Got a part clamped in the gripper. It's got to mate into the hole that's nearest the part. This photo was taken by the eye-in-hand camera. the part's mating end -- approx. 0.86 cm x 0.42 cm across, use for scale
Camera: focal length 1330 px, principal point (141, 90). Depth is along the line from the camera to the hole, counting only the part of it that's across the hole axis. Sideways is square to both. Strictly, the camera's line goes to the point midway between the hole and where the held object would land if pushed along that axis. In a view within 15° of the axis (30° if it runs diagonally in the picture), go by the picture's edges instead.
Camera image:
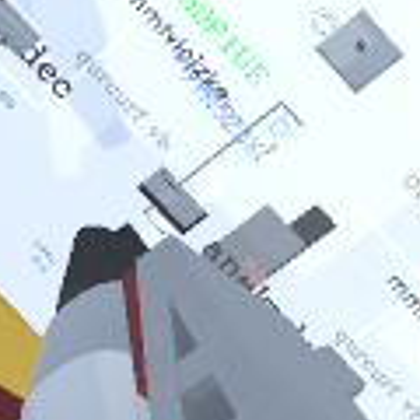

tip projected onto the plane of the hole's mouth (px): (152, 215)

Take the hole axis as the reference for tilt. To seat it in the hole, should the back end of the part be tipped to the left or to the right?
left
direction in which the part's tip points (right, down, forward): [0.03, -0.19, 0.98]

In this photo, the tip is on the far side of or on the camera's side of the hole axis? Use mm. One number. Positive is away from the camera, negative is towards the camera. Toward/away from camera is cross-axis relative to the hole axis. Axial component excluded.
+3

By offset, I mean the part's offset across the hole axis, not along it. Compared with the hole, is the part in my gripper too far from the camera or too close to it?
It's too far from the camera.
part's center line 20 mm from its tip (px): (128, 308)

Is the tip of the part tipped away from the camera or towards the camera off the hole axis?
away

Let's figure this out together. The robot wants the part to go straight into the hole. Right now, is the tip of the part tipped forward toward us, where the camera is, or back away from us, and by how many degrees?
Back away from us, 10 degrees.
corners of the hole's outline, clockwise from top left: (136, 187), (162, 165), (209, 215), (182, 236)
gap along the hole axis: 13 mm
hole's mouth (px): (172, 201)
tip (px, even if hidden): (135, 254)
